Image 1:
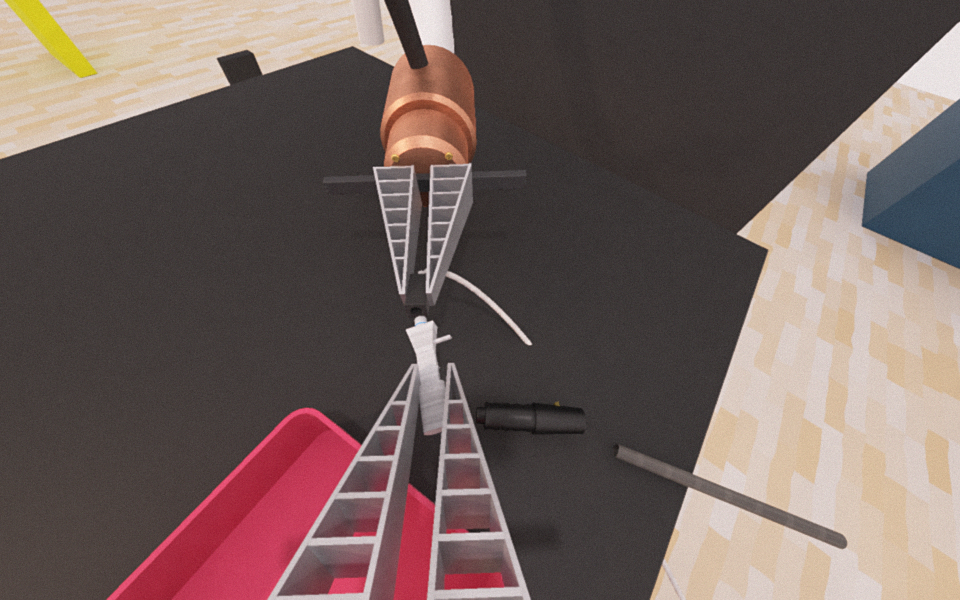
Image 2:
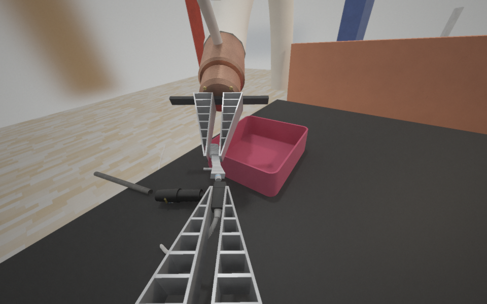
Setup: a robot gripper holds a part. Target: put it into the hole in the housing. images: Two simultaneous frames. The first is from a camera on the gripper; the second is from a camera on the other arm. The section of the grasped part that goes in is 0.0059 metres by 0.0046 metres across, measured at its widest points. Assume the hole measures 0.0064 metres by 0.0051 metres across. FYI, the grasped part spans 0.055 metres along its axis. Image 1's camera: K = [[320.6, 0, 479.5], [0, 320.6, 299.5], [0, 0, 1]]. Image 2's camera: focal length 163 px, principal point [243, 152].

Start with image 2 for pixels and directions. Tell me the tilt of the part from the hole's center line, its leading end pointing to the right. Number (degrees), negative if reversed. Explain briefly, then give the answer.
Leading end at [218, 180]
50 mm back along its center line: [214, 148]
If it were straight, that would be at [222, 142]
The difference has a component of 7.8 px to the left
At about 0.87 px/mm, that's 7.8 / 0.87 = 9.0 mm
Its tail end leans asin(9.0 / 50) = 10° that way, so its leading end points to the right
Answer: 10
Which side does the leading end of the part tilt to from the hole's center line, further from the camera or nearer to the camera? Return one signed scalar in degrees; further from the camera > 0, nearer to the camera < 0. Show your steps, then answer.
Leading end at [218, 180]
50 mm back along its center line: [214, 148]
If it were straight, that would be at [222, 142]
The difference has a component of 5.6 px further from the camera
At about 0.59 px/mm, that's 5.6 / 0.59 = 9.5 mm
Its tail end leans asin(9.5 / 50) = 11° that way, so its leading end points nearer to the camera
Answer: -11
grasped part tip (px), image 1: [420, 319]
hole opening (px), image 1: [416, 311]
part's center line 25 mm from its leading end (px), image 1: [427, 364]
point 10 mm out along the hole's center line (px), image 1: [414, 326]
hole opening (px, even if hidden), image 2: [220, 184]
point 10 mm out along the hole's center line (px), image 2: [221, 175]
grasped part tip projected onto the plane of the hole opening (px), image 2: [217, 184]
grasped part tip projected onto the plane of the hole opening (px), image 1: [421, 312]
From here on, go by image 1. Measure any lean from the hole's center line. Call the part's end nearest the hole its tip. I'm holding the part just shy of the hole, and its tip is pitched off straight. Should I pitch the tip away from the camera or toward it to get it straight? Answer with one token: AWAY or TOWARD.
AWAY
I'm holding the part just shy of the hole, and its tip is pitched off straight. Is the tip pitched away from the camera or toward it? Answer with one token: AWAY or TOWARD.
TOWARD
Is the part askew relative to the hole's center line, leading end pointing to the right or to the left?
left
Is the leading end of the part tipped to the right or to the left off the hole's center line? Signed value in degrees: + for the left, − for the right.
14
